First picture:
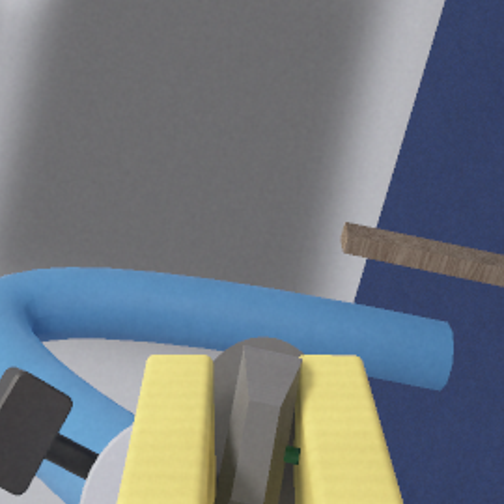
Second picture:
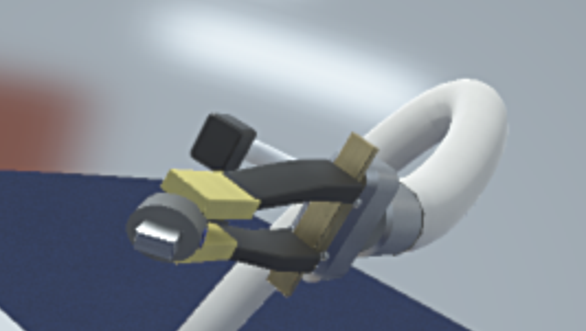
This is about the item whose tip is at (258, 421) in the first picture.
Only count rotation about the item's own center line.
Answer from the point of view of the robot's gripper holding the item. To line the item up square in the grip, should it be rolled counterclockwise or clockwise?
counterclockwise

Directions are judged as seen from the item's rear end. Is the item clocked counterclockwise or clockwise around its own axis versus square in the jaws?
clockwise

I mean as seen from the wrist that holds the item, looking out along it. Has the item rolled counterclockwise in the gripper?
no

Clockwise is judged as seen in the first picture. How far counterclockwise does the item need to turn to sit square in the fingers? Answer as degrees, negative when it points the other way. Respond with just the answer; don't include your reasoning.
+12
